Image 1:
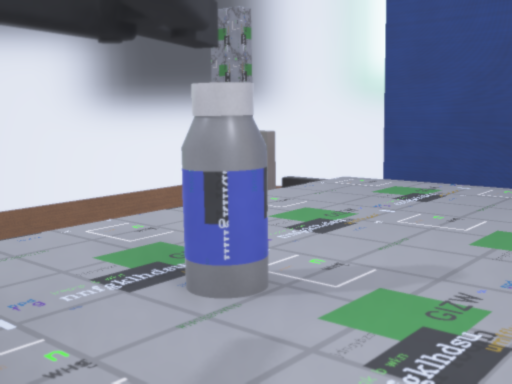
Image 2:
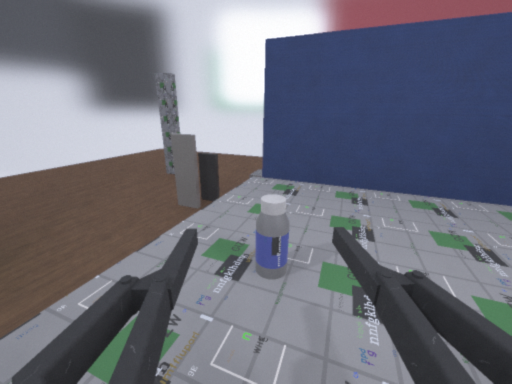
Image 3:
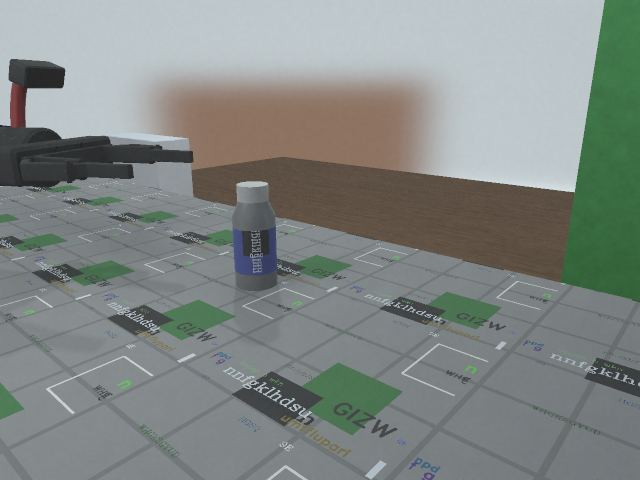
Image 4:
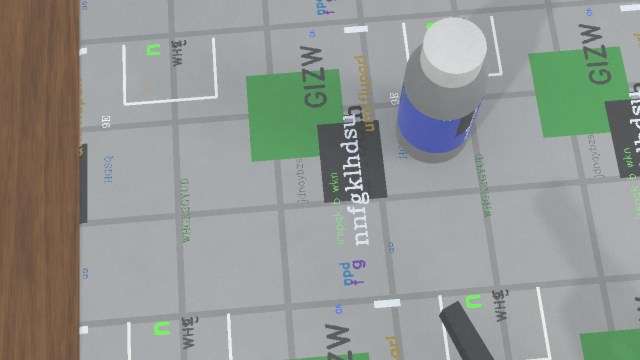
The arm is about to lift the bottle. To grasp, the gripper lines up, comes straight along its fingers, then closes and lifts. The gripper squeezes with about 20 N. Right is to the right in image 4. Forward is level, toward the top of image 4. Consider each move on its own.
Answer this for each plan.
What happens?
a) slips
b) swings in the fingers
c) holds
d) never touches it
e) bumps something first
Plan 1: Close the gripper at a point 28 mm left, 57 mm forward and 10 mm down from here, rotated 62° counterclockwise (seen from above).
e
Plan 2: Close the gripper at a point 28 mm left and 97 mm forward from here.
d
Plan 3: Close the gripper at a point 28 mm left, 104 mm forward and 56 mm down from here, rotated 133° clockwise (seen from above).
c
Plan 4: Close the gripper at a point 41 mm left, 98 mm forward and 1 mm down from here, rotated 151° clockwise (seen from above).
d
